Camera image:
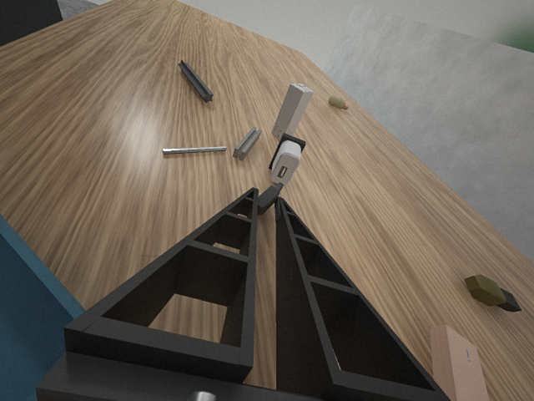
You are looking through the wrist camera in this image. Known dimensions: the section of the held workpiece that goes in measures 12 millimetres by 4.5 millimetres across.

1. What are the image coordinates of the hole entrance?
(282, 172)

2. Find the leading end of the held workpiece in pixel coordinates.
(279, 187)

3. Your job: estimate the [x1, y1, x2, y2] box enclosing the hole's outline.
[277, 165, 287, 178]

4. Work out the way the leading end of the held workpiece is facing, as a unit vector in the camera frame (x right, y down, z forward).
[0.52, -0.50, 0.69]

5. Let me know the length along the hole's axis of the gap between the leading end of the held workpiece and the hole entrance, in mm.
15.2

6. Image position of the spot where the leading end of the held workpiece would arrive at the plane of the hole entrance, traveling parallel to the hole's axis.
(280, 177)

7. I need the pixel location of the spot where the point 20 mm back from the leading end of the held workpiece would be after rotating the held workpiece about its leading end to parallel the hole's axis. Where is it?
(277, 204)

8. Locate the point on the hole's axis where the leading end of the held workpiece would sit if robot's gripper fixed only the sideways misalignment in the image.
(281, 182)

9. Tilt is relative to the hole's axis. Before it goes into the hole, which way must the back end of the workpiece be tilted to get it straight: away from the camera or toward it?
The back end must be tilted 6.3° away from the camera.

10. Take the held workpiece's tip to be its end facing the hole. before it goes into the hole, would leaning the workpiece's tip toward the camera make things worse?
no

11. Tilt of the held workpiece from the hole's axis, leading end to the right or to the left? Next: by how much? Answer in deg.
24.7° right

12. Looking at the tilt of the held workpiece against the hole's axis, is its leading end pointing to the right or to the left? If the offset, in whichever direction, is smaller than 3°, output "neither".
Right

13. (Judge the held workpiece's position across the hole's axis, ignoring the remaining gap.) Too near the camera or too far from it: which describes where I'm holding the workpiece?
Too far from it.

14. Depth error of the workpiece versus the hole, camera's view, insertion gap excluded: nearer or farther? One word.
farther
